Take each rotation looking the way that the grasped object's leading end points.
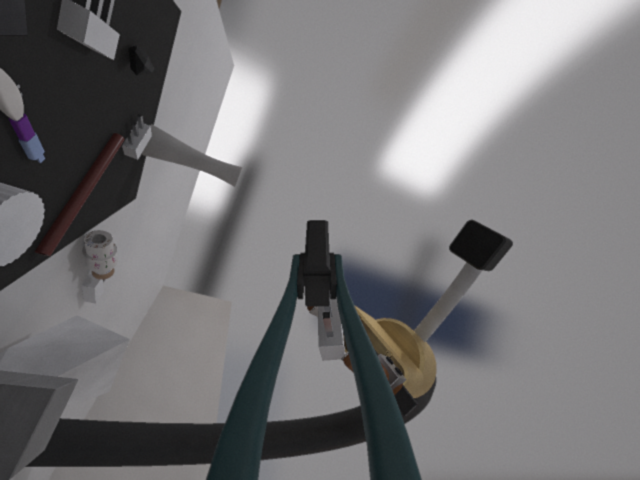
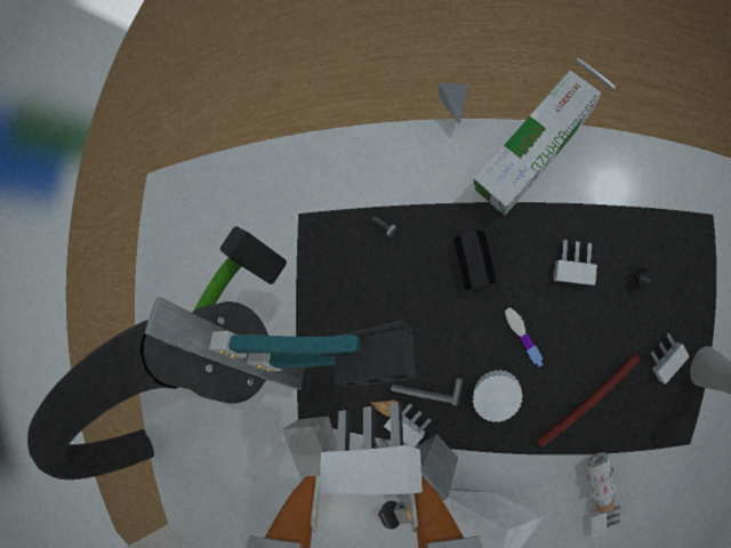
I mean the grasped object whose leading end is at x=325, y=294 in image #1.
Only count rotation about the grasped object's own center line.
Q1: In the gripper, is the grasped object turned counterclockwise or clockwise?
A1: counterclockwise
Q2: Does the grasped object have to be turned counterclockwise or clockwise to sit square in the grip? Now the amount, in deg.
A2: clockwise, 29.7°
